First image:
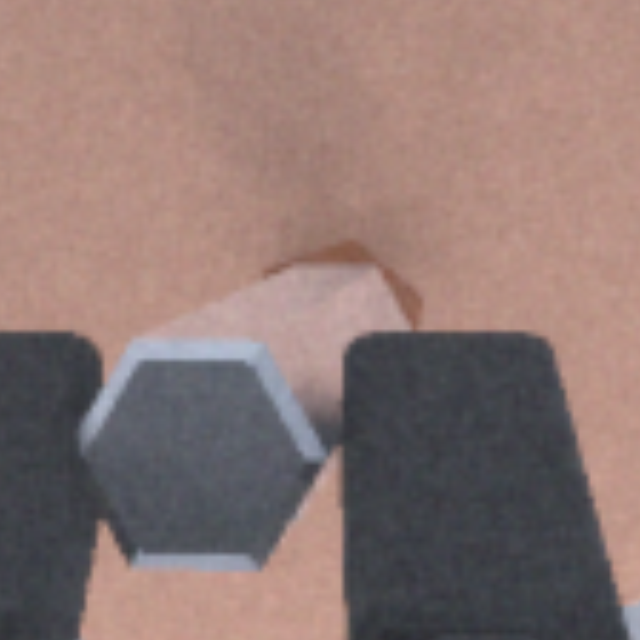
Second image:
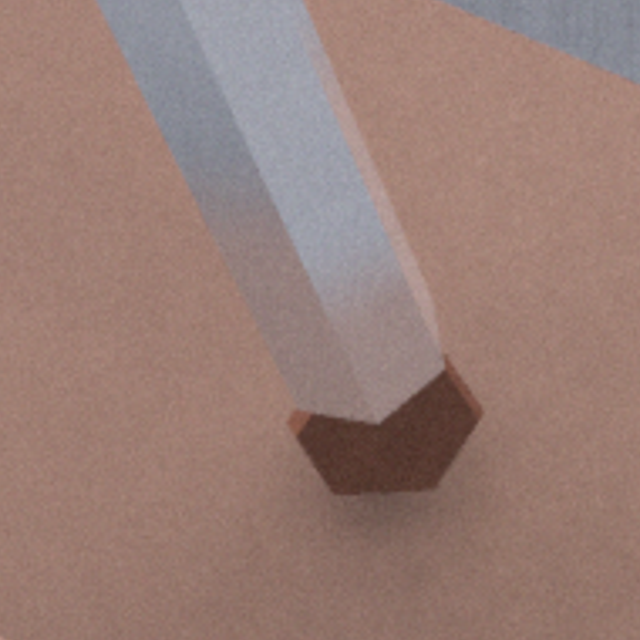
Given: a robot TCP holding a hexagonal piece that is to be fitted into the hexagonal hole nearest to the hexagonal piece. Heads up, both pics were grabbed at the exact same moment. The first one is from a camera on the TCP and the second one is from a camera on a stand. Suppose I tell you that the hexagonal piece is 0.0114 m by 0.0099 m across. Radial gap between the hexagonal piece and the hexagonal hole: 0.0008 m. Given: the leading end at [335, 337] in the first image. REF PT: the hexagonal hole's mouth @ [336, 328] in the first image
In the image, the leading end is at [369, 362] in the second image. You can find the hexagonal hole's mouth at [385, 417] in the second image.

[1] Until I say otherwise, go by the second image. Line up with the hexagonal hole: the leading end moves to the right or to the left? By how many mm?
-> 0 mm
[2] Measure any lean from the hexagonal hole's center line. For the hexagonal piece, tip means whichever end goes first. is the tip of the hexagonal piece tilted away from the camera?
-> no
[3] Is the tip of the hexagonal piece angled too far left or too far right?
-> Too far right
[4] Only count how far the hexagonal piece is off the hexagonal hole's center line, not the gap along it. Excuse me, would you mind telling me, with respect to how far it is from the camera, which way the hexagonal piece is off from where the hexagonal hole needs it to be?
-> Too far from the camera
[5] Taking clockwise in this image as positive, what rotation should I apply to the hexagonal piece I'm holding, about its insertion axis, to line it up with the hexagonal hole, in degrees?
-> -20°
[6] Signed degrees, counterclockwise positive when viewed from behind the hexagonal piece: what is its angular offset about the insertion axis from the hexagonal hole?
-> -20
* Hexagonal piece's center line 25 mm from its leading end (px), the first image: [299, 368]
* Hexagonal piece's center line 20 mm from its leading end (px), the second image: [284, 178]
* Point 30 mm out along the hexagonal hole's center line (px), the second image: [332, 170]
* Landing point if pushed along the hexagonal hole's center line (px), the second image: [379, 408]
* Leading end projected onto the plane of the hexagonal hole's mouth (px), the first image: [337, 317]
